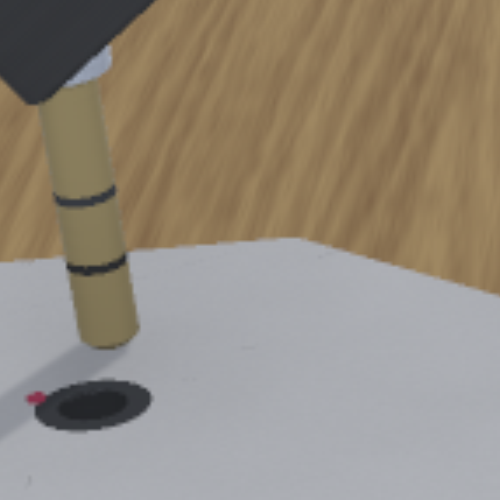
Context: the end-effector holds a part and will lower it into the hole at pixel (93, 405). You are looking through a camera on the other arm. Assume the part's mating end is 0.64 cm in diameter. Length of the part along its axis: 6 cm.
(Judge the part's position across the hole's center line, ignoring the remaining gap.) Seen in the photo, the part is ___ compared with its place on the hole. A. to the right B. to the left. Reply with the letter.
A
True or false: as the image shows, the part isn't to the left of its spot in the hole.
True
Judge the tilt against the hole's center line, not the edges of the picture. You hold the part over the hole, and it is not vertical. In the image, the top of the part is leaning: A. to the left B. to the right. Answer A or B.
A
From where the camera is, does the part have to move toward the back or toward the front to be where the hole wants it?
front
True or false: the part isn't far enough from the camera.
False
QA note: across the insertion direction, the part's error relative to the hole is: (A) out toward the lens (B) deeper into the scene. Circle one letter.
B
